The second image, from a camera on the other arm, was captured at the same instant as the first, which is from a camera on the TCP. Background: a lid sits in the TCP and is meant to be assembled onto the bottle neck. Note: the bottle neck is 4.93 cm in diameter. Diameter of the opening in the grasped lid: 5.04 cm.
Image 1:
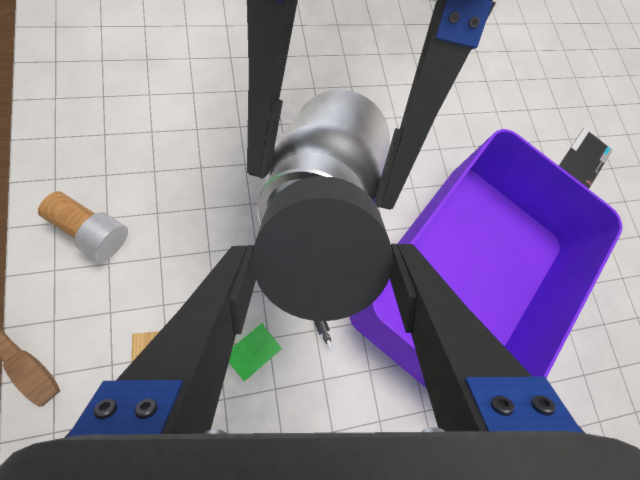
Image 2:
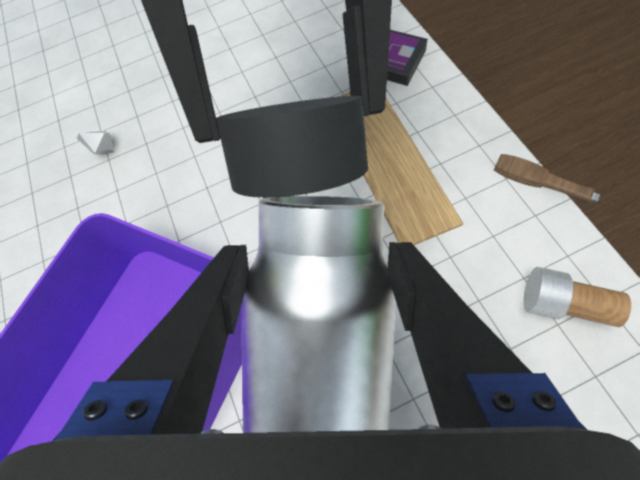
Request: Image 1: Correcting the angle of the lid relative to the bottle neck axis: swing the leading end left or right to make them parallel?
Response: Right
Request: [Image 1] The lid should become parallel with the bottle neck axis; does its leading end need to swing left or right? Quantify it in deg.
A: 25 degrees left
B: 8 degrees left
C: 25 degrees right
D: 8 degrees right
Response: D
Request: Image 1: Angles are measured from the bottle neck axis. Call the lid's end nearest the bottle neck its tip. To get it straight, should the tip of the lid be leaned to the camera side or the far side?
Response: Lean it 13° to the camera side.
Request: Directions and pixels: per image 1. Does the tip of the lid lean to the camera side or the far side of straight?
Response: It leans to the far side, by 13°.
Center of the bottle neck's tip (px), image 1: [307, 218]
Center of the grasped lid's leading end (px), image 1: [322, 234]
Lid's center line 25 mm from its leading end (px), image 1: [322, 262]
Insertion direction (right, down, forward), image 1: [0.20, -0.57, 0.80]
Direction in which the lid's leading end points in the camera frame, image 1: [0.00, -0.43, 0.90]
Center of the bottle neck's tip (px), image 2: [321, 200]
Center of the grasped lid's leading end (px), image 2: [300, 176]
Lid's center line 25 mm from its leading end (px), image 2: [289, 110]
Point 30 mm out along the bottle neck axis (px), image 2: [323, 121]
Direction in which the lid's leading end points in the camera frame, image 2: [0.13, 0.92, 0.37]
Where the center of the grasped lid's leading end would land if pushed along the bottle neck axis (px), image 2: [299, 199]
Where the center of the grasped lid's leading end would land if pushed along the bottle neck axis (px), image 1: [326, 223]
